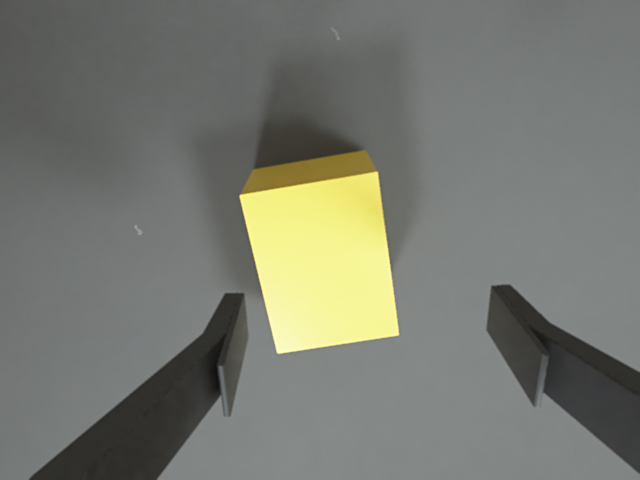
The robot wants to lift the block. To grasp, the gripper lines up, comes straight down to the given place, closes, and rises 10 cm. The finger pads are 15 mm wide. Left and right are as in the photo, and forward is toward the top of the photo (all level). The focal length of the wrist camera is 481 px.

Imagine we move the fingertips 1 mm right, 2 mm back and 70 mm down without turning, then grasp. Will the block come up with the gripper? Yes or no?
No

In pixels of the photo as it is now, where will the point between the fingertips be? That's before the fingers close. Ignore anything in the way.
[352, 235]
